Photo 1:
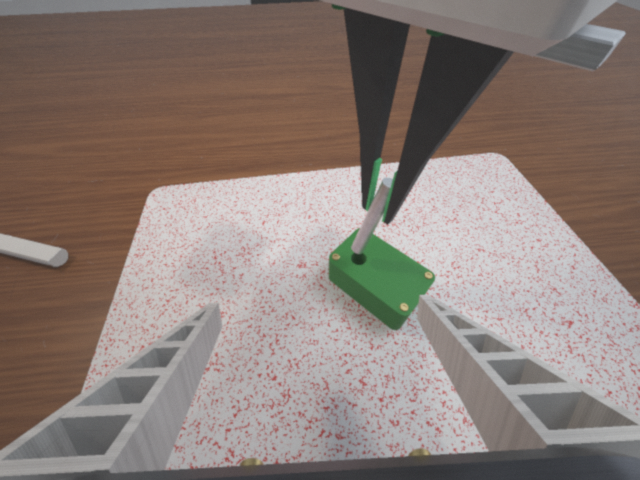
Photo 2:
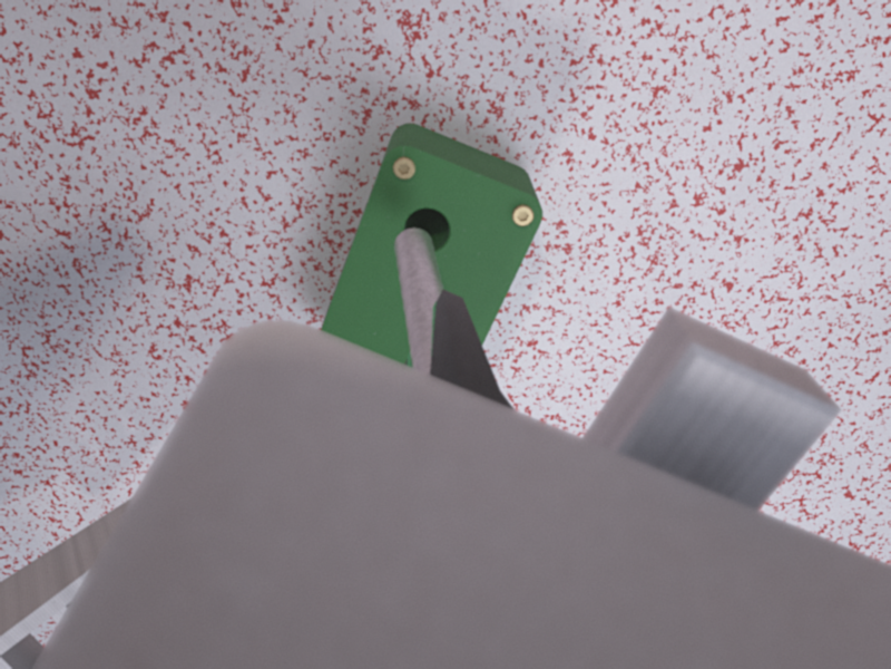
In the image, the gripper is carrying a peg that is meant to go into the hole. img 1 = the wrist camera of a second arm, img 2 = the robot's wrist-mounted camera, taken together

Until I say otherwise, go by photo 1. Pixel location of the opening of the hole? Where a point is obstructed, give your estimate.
[358, 258]
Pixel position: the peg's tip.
[357, 248]
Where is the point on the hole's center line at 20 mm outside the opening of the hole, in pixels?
[361, 242]
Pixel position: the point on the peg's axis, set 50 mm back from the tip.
[384, 195]
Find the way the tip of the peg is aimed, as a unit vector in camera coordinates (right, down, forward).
[-0.20, 0.63, 0.75]
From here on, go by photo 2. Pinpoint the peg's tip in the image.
[413, 245]
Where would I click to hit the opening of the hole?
[426, 230]
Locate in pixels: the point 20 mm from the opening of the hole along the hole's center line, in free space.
[424, 257]
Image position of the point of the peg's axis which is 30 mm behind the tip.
[427, 315]
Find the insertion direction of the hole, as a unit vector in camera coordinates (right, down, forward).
[0.00, -0.44, 0.90]
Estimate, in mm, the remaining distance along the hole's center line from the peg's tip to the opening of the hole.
16 mm
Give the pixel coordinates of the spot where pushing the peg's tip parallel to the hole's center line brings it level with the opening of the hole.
[415, 224]
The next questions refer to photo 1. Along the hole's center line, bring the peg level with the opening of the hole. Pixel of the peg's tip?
[355, 260]
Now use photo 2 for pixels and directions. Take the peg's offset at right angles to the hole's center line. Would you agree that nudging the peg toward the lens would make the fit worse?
Yes
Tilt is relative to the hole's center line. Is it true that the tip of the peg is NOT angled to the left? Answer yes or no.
no
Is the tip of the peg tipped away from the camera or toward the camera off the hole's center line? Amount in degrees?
toward, 9°
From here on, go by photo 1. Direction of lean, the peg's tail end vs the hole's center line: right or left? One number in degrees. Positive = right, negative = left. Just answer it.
11
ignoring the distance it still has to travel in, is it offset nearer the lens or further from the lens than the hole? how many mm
nearer the lens, 3 mm
